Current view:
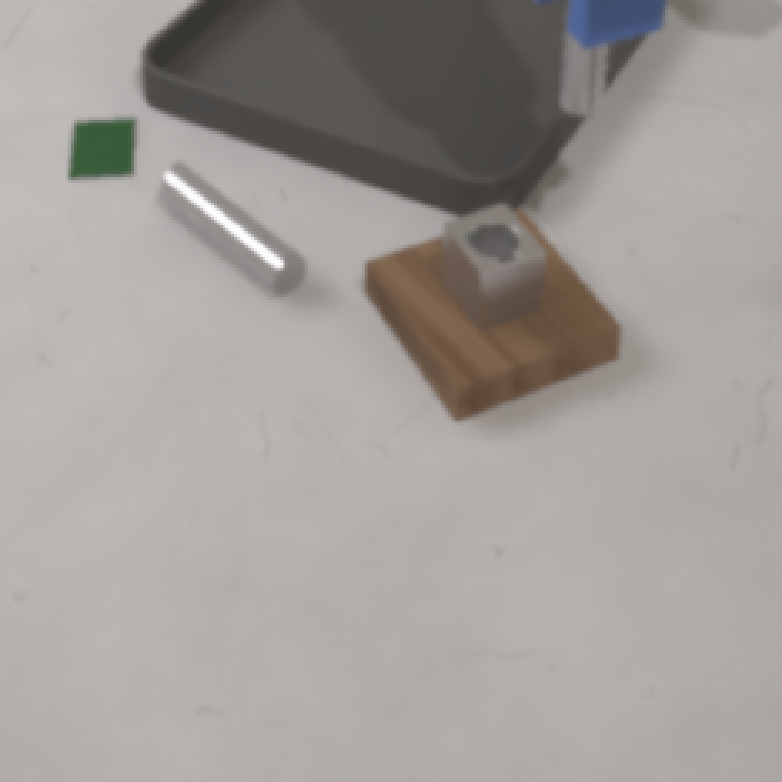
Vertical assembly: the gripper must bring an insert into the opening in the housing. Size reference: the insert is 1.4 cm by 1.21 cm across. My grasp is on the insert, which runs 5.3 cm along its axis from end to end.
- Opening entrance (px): (494, 238)
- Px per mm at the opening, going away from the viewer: 2.5
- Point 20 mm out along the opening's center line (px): (497, 178)
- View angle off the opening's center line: 50°
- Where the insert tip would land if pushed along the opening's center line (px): (576, 167)
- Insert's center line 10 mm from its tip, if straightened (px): (583, 72)
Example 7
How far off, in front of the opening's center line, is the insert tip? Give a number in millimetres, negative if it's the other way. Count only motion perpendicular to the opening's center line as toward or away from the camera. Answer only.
-32.6
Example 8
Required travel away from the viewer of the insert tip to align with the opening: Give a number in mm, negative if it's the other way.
-32.6
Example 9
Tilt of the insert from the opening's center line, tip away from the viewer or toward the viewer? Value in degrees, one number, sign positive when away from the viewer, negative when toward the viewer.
0
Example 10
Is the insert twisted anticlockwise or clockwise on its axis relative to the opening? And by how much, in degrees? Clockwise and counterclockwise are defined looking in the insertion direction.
0°
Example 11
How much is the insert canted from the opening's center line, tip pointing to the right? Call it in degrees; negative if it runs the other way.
0
